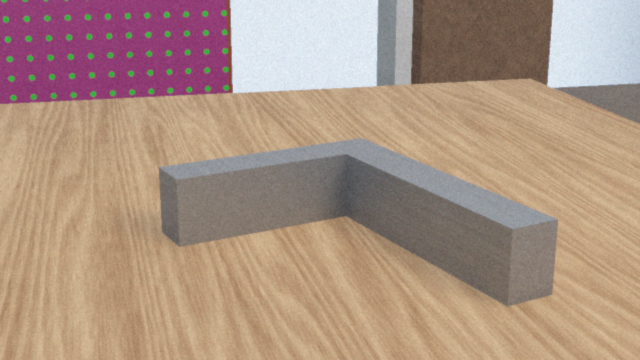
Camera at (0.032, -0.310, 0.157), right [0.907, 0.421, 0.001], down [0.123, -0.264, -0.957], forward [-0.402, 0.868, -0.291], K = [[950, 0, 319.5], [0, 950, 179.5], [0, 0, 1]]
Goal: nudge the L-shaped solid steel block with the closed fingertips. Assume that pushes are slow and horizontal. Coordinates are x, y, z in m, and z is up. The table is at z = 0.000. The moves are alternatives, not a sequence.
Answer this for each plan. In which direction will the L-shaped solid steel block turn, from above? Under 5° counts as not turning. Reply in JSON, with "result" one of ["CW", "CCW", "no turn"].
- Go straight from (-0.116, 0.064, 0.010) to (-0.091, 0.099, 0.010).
{"result": "CCW"}
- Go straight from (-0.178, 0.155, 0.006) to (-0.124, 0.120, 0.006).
{"result": "CW"}
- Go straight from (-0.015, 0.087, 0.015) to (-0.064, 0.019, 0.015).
{"result": "CW"}
